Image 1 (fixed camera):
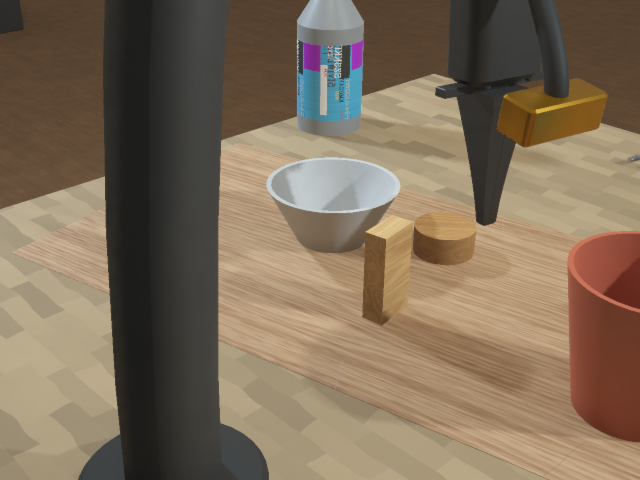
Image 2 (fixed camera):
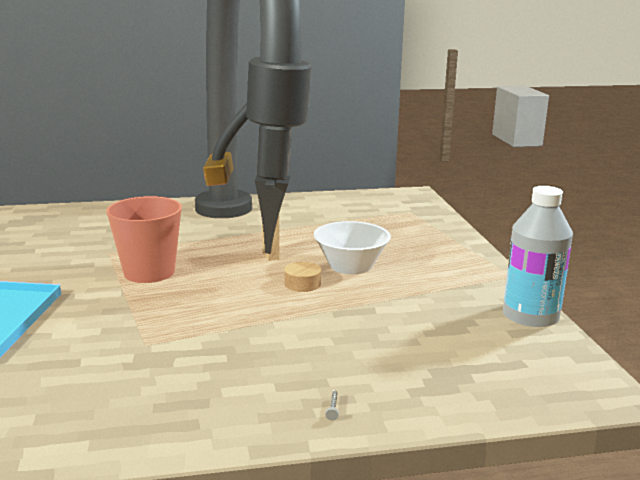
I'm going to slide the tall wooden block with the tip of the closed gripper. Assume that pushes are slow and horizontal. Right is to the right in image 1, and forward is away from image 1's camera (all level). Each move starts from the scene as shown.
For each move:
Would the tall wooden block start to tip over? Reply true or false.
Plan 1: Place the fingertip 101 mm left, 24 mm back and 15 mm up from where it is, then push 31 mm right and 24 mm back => true
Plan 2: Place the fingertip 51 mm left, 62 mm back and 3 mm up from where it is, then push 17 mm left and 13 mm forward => true
